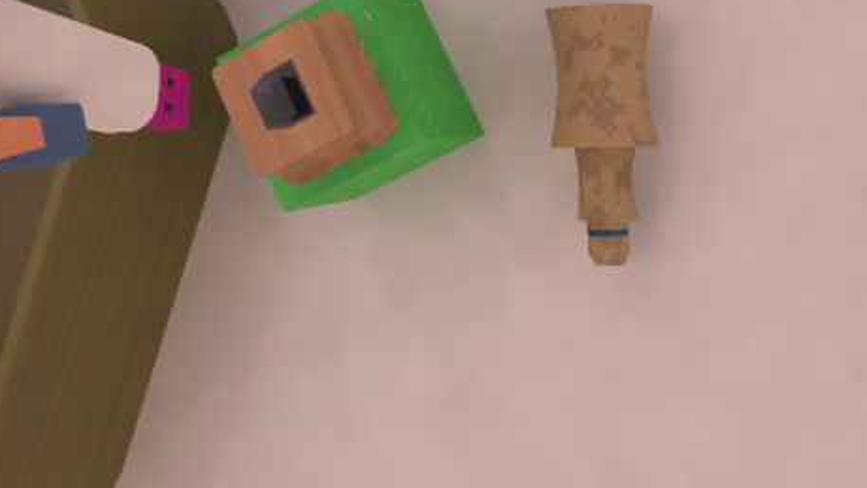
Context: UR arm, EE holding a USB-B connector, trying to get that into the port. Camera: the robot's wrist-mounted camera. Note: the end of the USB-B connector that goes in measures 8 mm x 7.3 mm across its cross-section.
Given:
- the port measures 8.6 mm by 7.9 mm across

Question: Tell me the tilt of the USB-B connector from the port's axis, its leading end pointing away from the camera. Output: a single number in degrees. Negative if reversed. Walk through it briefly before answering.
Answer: Leading end at (167, 101)
30 mm back along its center line: (44, 65)
If it were straight, that would be at (45, 103)
The difference has a component of 3.0 px away from the camera
At about 6.78 px/mm, that's 3.0 / 6.78 = 0.4 mm
Its rear end leans asin(0.4 / 30) = 1° that way, so its leading end points toward the camera
Answer: -1
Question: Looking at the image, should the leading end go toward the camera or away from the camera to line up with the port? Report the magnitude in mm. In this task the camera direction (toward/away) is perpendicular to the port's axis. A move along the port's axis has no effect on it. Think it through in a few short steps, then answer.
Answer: Leading end at (167, 101), port at (281, 98)
Gap along the axis ≈ 30.1 mm
Pushed straight in, it lands at (260, 100)
Its miss has a component of 20.9 px away from the camera
Scale that way ≈ 5.61 px/mm
Offset = 20.9 / 5.61 = 3.7 mm
Answer: Toward, 3.7 mm
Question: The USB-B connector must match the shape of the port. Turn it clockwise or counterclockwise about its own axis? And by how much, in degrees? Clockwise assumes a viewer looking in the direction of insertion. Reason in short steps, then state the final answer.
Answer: Across its leading end, its midline runs from (165, 129) to (168, 74)
Matched to the port, that would run from (176, 127) to (158, 77)
So it's rolled about 25° clockwise
Answer: Counterclockwise, 25°
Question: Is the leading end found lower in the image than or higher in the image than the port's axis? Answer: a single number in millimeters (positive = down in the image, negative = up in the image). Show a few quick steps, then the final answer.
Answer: Leading end at (167, 101), port at (281, 98)
Gap along the axis ≈ 30.1 mm
Pushed straight in, it lands at (260, 100)
Its miss has a component of 2.2 px down in the image
Scale that way ≈ 6.23 px/mm
Offset = 2.2 / 6.23 = 0.4 mm
Answer: 0.4
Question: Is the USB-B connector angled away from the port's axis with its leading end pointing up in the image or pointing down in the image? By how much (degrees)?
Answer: Down, 9°
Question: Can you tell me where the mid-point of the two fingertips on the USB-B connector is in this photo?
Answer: (44, 49)
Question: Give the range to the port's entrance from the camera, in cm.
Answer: 22.6 cm
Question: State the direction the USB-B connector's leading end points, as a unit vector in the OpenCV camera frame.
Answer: [0.44, 0.19, 0.88]
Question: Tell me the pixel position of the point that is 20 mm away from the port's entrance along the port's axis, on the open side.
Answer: (223, 98)
